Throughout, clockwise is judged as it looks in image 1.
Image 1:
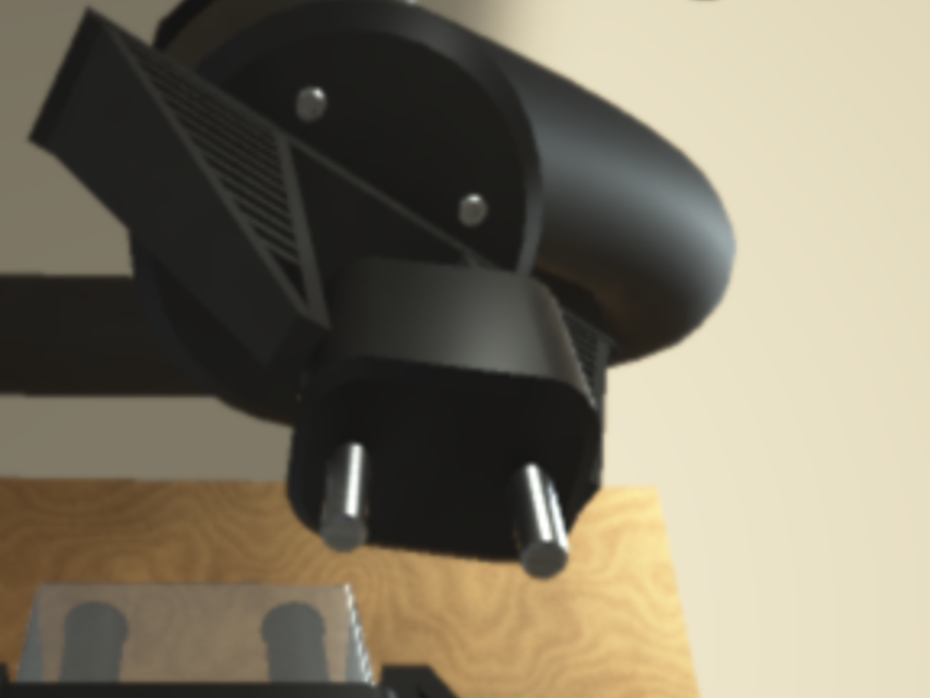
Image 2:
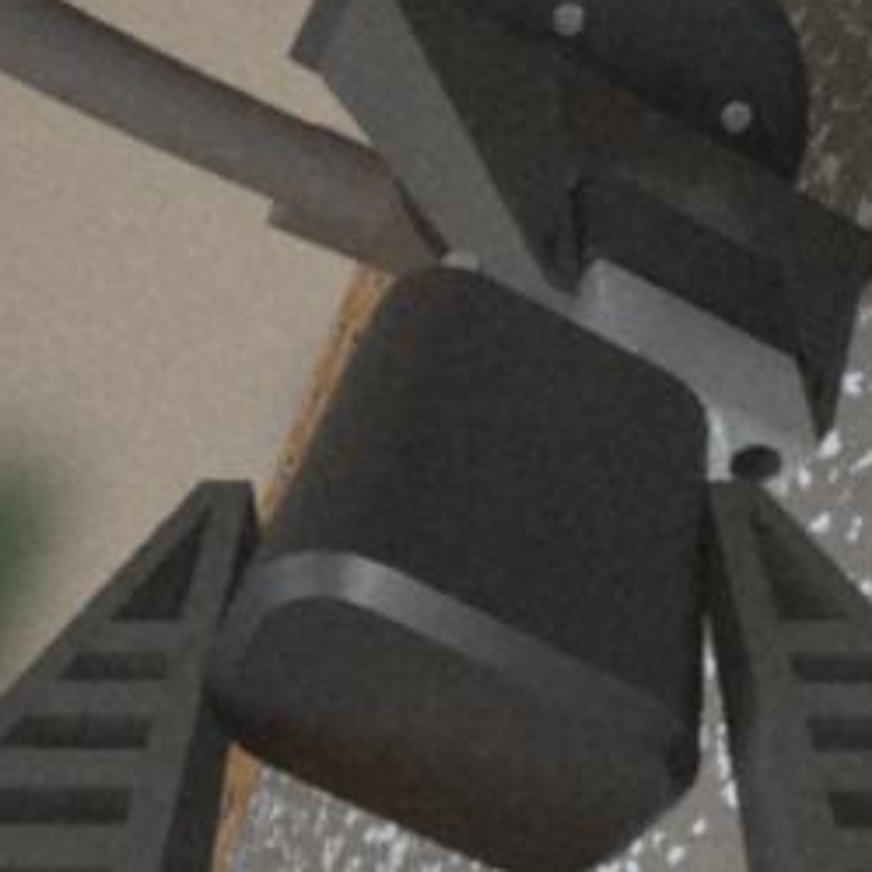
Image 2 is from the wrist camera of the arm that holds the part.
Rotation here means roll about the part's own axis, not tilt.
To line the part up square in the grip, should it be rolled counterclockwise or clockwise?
Clockwise

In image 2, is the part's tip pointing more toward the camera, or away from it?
Away

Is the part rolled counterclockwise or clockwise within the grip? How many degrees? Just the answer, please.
27 degrees counterclockwise
